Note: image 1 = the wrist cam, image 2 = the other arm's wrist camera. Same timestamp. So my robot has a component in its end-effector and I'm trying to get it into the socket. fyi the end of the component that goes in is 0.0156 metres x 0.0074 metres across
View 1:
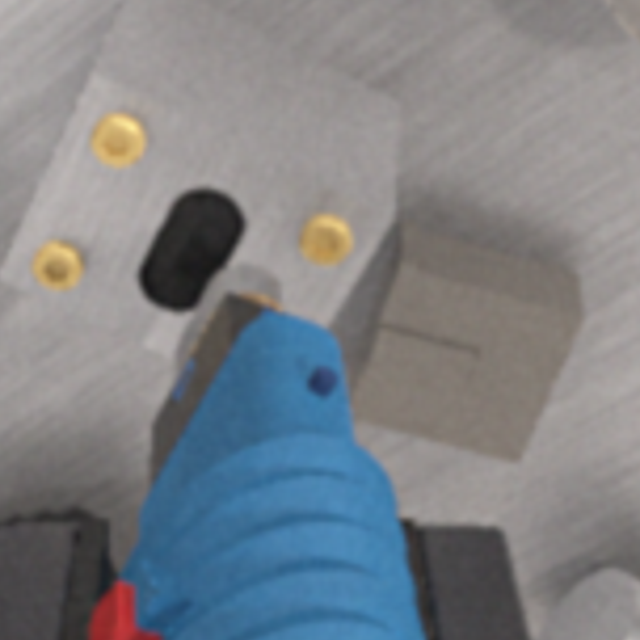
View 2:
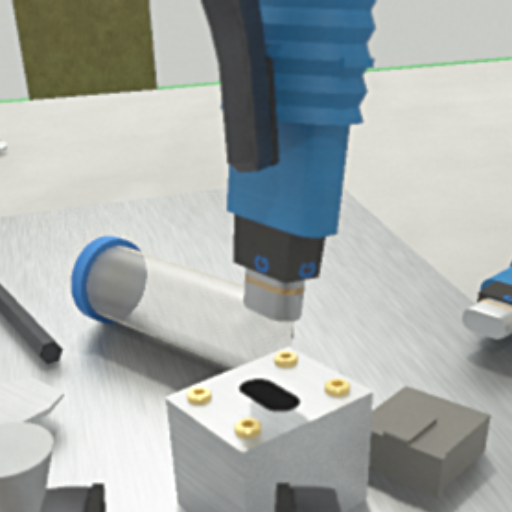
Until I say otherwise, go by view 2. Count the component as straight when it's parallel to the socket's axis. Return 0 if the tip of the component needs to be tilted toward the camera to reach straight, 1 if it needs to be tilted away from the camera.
1
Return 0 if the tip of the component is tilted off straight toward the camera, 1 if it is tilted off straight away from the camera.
0
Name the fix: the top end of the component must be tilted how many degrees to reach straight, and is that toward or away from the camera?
7 degrees toward the camera
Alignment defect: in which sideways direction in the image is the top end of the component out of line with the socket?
Right
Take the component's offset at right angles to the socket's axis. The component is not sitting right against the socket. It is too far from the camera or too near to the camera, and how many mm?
Too far from the camera, by 6.1 mm.
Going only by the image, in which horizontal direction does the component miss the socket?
Rightward
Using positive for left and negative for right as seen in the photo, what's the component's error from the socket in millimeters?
-1.0 mm
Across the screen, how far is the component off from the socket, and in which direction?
1.0 mm to the right
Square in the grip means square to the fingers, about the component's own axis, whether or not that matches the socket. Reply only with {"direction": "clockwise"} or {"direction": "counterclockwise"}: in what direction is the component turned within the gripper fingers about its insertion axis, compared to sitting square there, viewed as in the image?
{"direction": "clockwise"}
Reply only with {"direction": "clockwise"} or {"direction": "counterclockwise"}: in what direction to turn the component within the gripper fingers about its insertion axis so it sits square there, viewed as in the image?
{"direction": "counterclockwise"}
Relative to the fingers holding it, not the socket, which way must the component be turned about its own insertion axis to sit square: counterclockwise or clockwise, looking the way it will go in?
Counterclockwise
